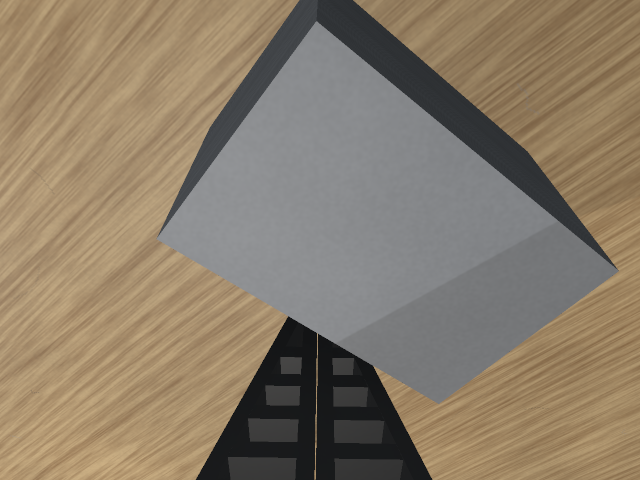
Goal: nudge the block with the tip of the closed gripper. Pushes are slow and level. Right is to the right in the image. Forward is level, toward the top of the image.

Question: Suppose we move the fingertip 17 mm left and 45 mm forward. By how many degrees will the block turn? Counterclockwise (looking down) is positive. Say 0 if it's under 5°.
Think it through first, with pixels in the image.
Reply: The push goes from (317, 316) to (215, 113).
In the image, it goes mostly up.
The center of mass is at (378, 186). Projected to the push's height, it's at (375, 164).
The push's line passes left of the center of mass.
Pushing up, left of the center of mass, turns it clockwise.
Answer: -22

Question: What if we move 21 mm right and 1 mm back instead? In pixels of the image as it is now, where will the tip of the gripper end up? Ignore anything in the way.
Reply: (416, 321)
